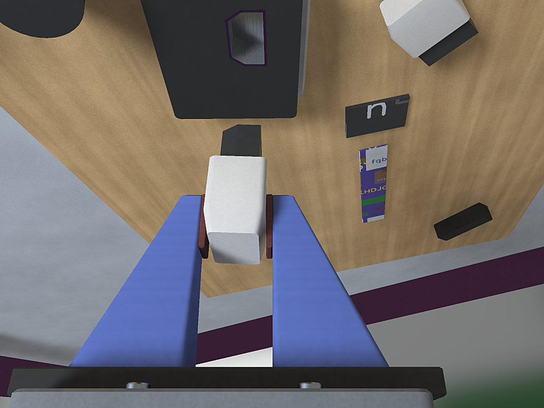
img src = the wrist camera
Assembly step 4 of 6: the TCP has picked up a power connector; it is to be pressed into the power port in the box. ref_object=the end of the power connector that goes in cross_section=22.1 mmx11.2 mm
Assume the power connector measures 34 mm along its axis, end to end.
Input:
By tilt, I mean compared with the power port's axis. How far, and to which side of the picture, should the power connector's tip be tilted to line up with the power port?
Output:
2° to the left
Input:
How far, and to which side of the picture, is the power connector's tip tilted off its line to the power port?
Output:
2° to the right
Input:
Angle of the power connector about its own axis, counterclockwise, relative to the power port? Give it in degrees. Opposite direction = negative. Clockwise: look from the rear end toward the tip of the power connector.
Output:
-1
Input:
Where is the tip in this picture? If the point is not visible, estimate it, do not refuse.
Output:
(243, 147)
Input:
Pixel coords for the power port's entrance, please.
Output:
(246, 39)
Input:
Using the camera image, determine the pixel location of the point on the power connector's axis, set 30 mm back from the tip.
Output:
(236, 236)
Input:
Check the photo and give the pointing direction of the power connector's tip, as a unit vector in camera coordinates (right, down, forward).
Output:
[0.04, -0.88, 0.48]
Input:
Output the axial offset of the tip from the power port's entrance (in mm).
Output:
46 mm
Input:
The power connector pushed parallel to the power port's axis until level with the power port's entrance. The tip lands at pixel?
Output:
(247, 39)
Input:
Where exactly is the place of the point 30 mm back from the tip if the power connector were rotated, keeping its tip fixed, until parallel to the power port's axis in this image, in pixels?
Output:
(240, 236)
